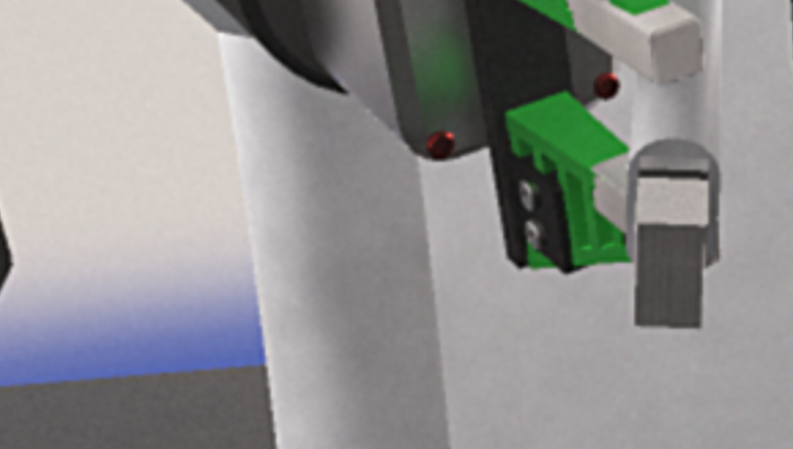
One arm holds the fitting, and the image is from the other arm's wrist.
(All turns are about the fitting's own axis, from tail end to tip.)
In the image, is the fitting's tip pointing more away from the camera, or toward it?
toward

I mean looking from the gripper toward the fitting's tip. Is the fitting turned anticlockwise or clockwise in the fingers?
anticlockwise

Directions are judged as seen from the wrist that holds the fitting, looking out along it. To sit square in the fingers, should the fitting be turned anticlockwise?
no
